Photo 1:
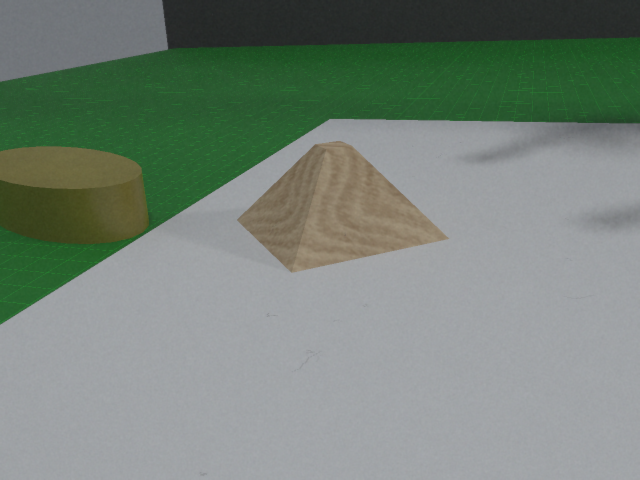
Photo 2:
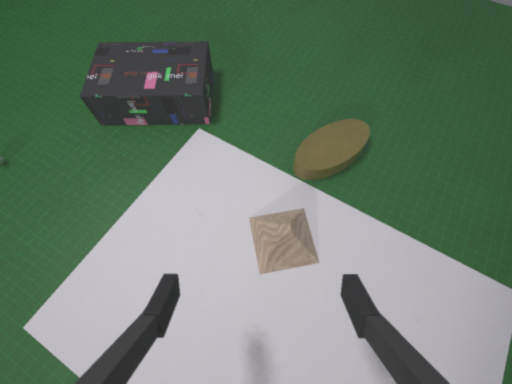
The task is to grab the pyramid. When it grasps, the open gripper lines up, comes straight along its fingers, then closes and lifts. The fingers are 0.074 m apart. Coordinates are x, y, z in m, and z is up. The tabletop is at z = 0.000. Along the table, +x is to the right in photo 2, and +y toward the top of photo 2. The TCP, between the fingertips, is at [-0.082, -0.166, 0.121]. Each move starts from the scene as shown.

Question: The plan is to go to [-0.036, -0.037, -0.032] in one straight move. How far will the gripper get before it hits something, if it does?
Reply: About 0.157 m

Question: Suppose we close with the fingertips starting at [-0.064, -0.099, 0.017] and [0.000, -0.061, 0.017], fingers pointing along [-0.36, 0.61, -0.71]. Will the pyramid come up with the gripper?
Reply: No

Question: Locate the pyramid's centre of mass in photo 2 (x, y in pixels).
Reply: [283, 236]

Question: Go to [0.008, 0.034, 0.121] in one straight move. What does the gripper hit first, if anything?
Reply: Nothing

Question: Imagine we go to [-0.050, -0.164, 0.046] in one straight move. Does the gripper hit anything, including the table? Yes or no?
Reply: No
